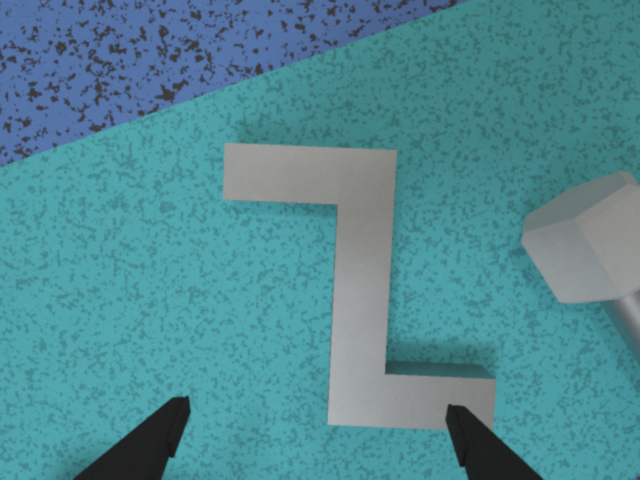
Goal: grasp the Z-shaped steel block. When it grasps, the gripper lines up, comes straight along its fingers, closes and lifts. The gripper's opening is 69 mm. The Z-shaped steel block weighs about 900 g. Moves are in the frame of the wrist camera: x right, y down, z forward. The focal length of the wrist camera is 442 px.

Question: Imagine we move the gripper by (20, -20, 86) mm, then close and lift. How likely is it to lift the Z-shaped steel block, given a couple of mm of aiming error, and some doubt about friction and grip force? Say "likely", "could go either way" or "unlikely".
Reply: could go either way
